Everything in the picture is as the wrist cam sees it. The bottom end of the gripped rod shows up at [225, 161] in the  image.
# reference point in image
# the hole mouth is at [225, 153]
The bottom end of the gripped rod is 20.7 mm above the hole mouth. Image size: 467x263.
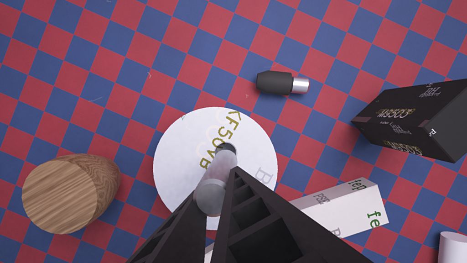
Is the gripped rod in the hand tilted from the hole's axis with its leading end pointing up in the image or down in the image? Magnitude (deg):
up, 1°

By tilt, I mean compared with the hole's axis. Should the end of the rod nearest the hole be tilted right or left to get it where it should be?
left

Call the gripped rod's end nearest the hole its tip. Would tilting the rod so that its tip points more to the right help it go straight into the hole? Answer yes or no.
no
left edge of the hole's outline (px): [214, 153]
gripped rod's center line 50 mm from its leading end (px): [216, 186]
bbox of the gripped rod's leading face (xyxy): [216, 151, 235, 170]
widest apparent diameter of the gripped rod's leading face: 19 px
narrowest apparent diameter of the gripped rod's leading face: 19 px
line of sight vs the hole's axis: 9°
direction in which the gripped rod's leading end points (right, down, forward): [0.04, -0.09, 0.99]
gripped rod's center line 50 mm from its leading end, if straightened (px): [222, 183]
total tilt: 3°
